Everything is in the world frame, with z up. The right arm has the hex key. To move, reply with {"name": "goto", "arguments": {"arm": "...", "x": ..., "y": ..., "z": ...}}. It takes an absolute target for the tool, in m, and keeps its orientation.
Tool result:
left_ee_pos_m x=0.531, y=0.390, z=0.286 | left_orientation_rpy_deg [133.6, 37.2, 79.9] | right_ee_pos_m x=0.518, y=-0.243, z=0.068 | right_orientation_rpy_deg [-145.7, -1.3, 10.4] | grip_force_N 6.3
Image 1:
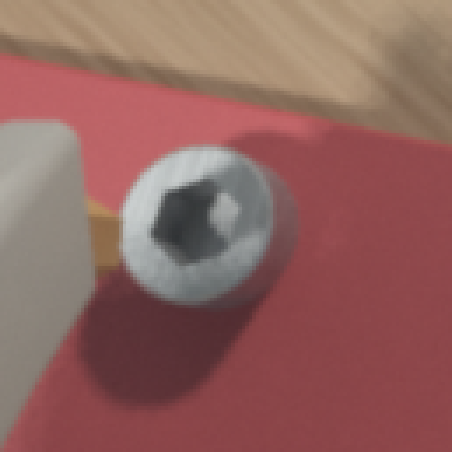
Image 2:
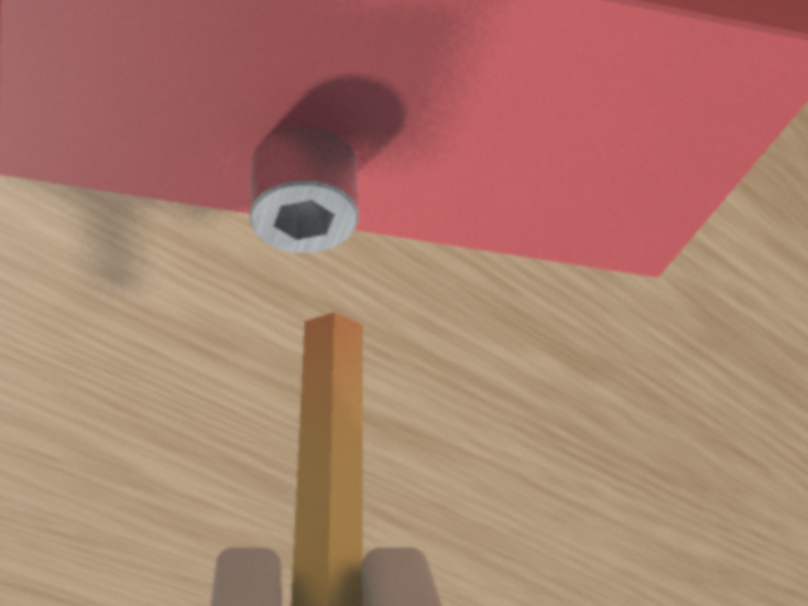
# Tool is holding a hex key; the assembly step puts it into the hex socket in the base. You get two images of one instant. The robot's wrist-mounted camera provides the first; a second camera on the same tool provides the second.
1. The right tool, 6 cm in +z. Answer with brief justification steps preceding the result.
Now at x=0.518, y=-0.243, z=0.068
Move by x=0.000, y=0.000, z=0.060
x: 0.518 + 0.000 = 0.518
y: -0.243 + 0.000 = -0.243
z: 0.068 + 0.060 = 0.128
So: {"name": "goto", "arguments": {"arm": "right", "x": 0.518, "y": -0.243, "z": 0.128}}
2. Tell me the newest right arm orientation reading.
[-145.7, -1.3, 10.4]
